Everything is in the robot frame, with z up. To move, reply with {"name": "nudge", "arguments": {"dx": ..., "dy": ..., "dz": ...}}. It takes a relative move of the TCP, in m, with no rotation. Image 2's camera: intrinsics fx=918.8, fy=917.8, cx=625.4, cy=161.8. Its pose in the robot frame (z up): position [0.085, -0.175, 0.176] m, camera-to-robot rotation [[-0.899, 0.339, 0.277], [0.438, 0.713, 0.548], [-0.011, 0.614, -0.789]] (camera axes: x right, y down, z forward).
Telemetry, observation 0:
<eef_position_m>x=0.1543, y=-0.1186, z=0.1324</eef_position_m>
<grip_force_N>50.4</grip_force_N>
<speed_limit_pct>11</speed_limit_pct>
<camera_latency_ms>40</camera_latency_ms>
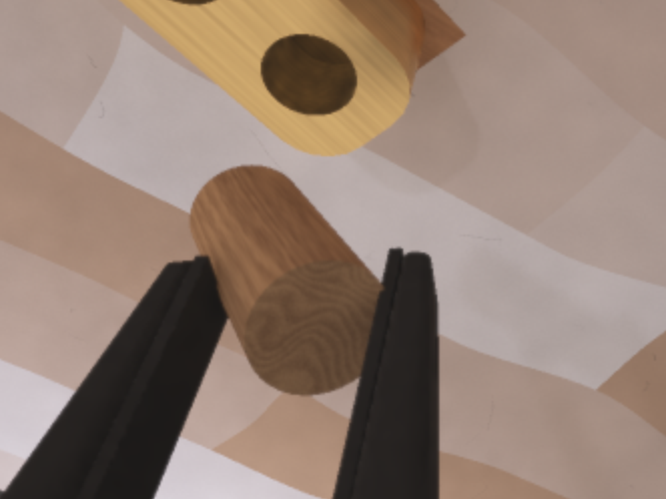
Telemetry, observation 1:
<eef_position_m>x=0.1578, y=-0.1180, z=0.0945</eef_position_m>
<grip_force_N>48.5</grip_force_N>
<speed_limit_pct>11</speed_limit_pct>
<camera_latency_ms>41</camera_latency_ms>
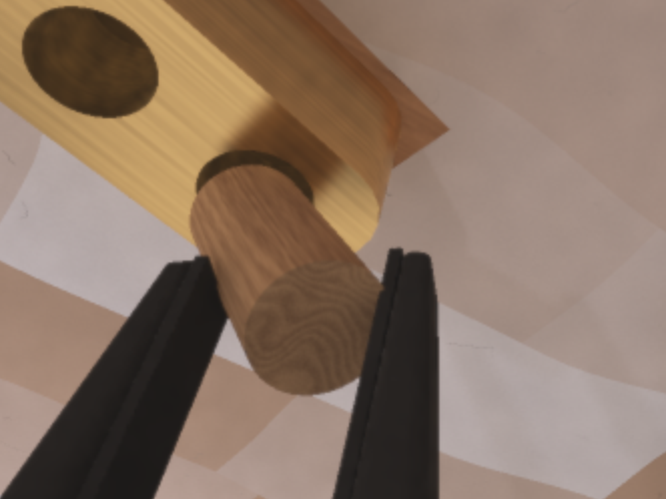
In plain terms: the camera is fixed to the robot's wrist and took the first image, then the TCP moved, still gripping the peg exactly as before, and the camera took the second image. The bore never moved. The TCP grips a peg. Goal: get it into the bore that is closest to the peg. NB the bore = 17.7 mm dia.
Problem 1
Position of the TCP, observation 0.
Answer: x=0.1543, y=-0.1186, z=0.1324
